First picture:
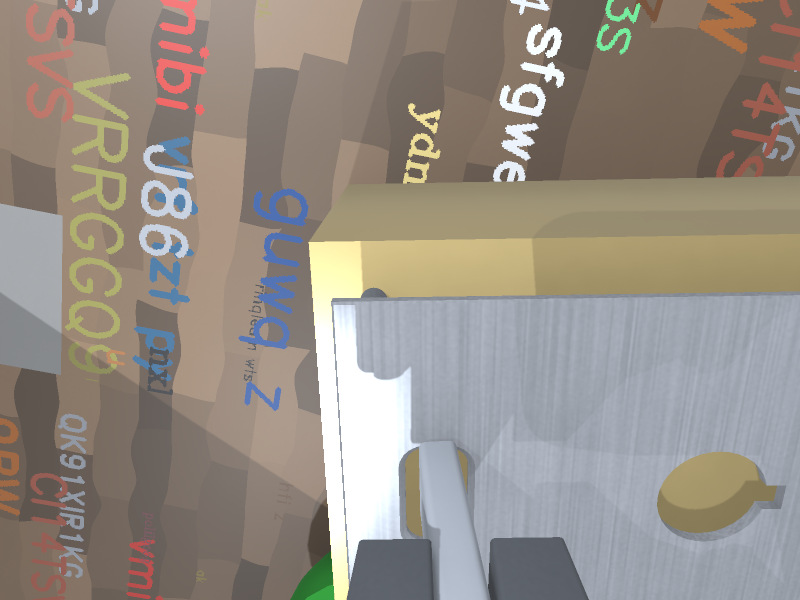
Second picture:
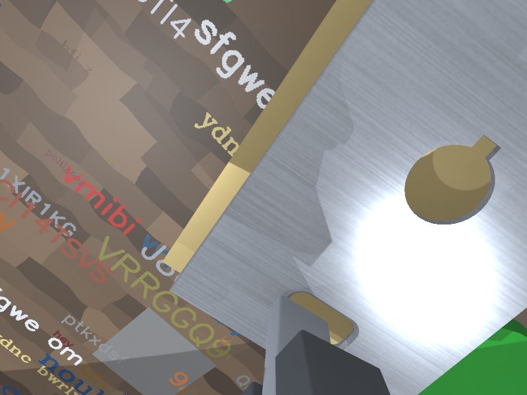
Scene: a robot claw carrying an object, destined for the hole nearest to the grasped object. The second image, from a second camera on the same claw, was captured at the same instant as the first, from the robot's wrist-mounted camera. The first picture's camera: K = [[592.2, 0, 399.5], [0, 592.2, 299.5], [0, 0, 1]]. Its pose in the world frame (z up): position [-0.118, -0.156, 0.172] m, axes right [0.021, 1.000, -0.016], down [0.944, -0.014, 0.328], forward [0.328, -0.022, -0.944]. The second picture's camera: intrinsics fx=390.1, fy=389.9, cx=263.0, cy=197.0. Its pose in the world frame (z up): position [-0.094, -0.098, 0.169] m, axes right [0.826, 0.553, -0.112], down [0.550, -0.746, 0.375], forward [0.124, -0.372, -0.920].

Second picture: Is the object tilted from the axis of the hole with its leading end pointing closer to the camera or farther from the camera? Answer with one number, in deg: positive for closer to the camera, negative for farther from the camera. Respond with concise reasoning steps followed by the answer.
If it were straight, the object would be seen about 39° from end-on
It's seen about 37° from end-on
Its back end leans 39 - 37 = 2° closer to the camera, so its leading end points farther from the camera
So: -2
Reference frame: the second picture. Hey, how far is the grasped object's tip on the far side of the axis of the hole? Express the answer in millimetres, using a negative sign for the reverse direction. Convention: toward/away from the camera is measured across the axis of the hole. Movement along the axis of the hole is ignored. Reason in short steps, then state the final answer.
The second picture: leading end at [299, 316], hole at [317, 323]
The first picture: leading end at [437, 479], hole at [436, 499]
Let g be the gap along the axis, d the offset away from the second picture's camera, and s the offset to the right in the second picture
s ≈ -4.6 mm
In the second picture it looks -1.4 mm out along the axis: 0.64 g + 0.77 d + 0.03 s = -1.4
In the first picture it looks 0.4 mm across the axis (right is positive): -0.84 d + 0.54 s = 0.4
Solving: g = 2.2 mm, d = -3.4 mm
So: -3.4
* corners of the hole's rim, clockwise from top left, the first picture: [404, 451], [469, 451], [467, 545], [406, 545]
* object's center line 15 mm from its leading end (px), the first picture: [448, 545]
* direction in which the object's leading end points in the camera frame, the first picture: [-0.04, -0.34, 0.94]
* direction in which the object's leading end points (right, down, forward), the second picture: [0.07, -0.34, 0.94]
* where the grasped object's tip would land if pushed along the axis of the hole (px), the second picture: [299, 311]
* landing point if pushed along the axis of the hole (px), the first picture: [437, 471]
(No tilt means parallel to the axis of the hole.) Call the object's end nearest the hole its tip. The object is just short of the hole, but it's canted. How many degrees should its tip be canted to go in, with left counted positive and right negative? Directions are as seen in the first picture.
-3°
